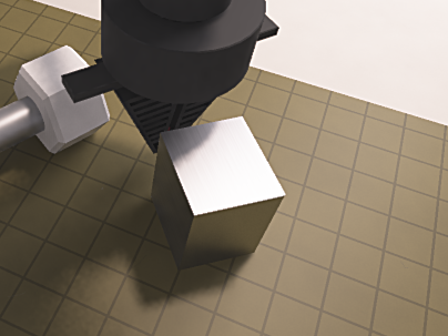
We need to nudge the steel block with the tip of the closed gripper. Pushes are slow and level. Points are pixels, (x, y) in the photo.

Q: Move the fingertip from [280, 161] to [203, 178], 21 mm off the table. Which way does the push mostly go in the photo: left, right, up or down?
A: left

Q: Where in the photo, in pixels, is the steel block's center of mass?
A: [209, 195]

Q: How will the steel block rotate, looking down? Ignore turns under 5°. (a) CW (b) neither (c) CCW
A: c
